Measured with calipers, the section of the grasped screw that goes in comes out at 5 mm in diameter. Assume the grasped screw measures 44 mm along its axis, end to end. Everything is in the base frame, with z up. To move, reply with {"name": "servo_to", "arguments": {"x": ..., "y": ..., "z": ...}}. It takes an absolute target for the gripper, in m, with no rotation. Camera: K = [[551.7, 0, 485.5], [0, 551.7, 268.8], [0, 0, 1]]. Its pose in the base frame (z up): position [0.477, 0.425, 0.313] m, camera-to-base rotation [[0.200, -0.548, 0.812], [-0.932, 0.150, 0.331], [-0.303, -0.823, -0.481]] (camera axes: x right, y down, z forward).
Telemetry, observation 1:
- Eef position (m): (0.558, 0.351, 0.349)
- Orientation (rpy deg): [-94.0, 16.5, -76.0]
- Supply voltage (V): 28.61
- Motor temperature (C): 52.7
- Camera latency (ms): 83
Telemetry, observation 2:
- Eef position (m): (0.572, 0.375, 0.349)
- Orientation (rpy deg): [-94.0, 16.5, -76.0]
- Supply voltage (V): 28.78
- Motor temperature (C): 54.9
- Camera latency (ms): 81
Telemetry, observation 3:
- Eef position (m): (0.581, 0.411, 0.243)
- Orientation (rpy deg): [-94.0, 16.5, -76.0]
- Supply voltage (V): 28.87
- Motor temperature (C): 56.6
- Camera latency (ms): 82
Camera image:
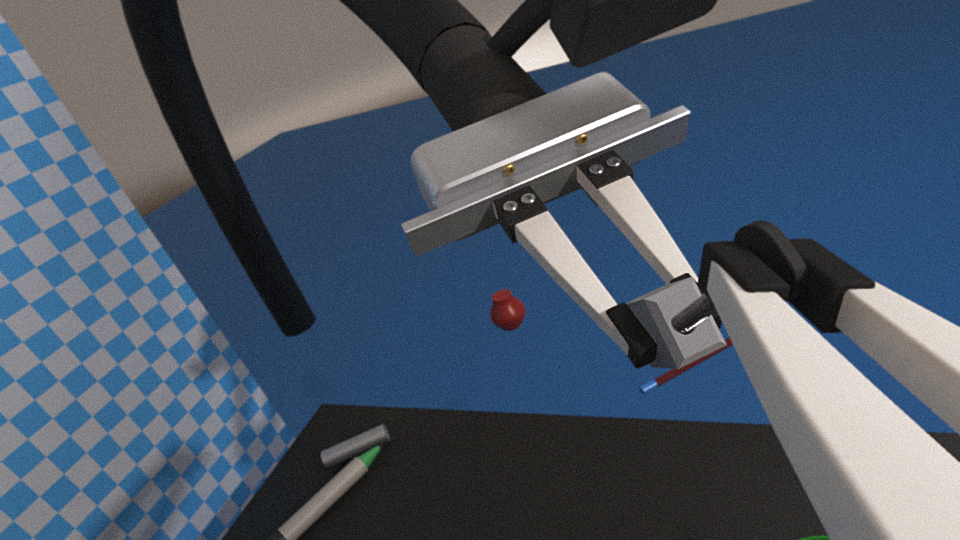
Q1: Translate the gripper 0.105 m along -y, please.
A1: {"name": "servo_to", "arguments": {"x": 0.581, "y": 0.306, "z": 0.243}}

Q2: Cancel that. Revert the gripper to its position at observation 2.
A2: {"name": "servo_to", "arguments": {"x": 0.572, "y": 0.375, "z": 0.349}}

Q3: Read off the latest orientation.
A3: [-94.0, 16.5, -76.0]
